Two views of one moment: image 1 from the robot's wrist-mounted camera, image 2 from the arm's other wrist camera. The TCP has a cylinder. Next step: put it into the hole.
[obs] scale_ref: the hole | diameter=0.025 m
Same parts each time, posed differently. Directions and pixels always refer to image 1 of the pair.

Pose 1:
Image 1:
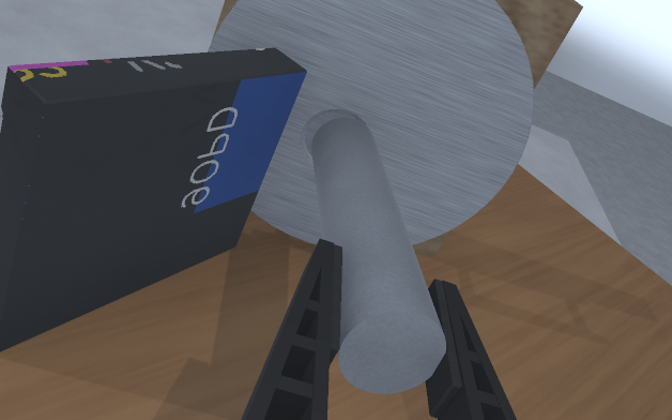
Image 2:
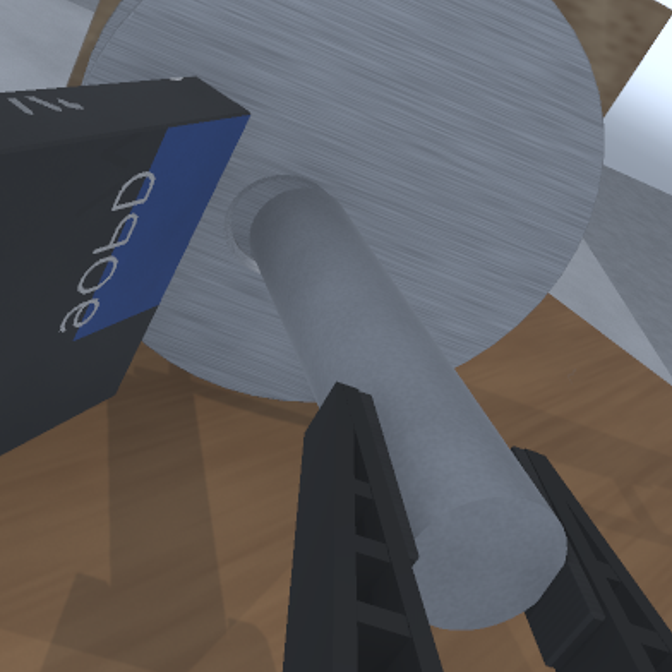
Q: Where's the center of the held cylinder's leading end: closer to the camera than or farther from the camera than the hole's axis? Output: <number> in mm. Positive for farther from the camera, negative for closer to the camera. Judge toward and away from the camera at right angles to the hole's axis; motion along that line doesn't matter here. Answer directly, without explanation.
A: -3.6

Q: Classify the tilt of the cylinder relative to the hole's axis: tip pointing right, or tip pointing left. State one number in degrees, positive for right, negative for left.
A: -7
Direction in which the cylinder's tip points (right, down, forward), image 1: [-0.12, -0.40, 0.91]
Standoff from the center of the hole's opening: 10.1 mm

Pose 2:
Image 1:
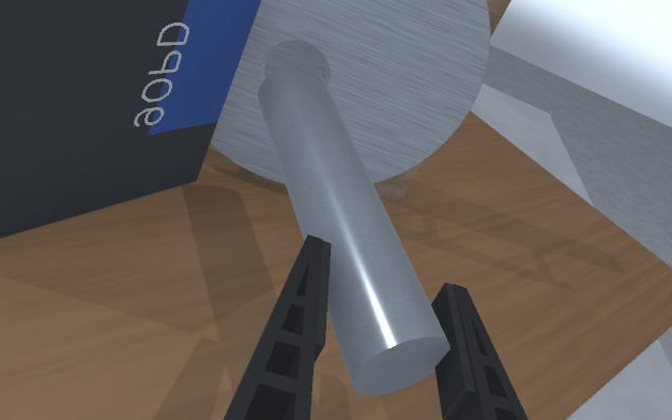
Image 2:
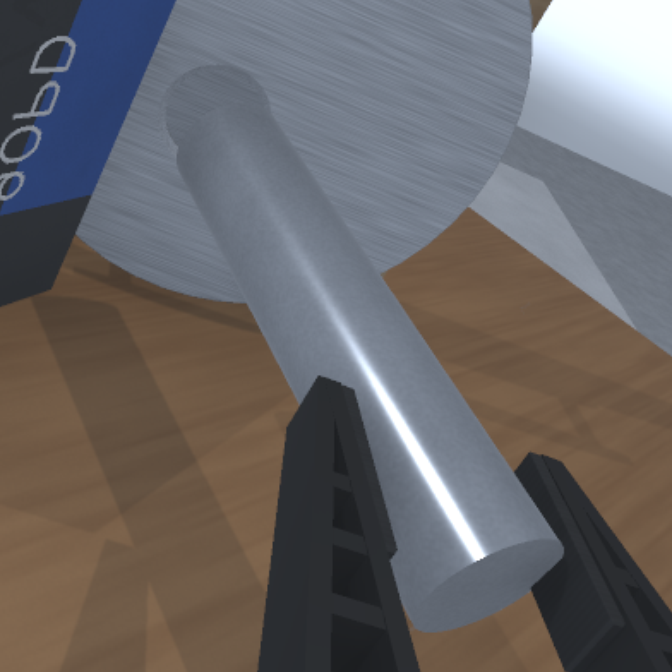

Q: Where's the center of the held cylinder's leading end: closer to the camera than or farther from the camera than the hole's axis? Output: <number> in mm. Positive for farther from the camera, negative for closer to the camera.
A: -5.5

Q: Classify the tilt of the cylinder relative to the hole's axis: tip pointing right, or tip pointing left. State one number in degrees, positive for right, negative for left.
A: -22
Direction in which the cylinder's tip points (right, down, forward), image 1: [-0.32, -0.64, 0.70]
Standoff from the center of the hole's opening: 30.0 mm

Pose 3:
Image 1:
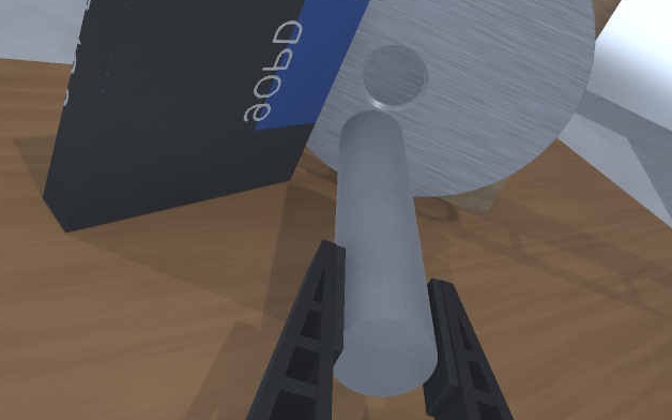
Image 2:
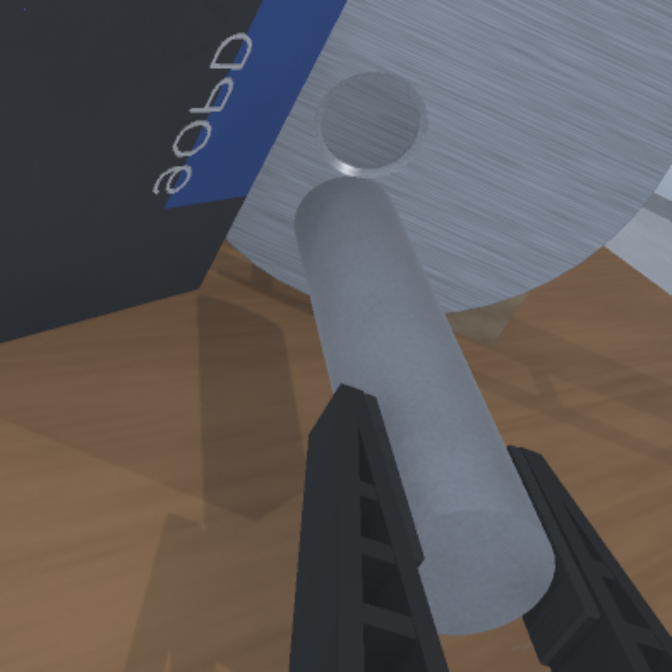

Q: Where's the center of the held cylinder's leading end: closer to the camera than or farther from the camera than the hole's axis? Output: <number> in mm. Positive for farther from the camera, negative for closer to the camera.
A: 16.3

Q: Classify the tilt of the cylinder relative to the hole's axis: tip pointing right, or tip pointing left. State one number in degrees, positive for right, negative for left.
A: -6
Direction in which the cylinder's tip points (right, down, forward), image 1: [0.00, -0.44, 0.90]
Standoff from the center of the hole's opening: 24.6 mm

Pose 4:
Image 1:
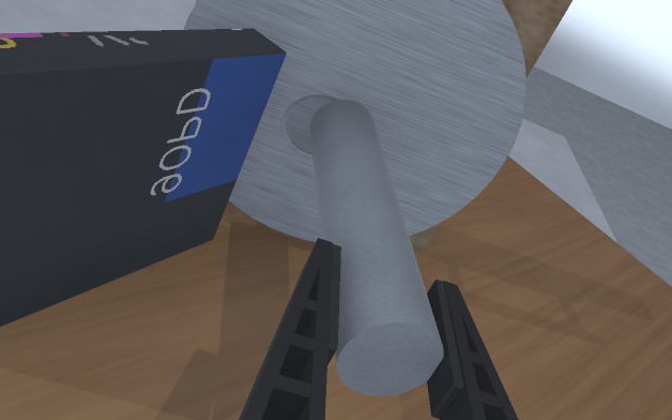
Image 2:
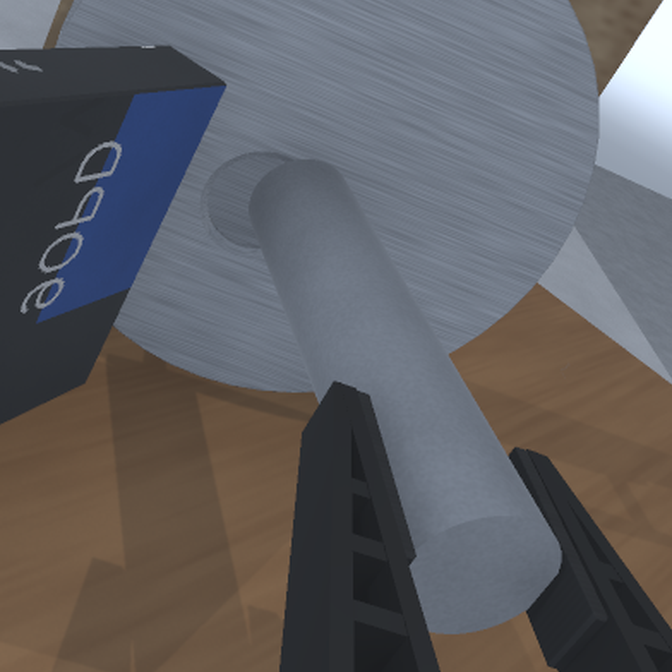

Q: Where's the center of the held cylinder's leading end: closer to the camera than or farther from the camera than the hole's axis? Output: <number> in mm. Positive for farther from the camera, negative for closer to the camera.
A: -2.4

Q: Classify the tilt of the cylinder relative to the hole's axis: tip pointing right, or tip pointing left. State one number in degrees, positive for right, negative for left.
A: -7
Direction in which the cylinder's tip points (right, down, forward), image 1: [-0.12, -0.48, 0.87]
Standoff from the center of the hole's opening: 2.1 mm
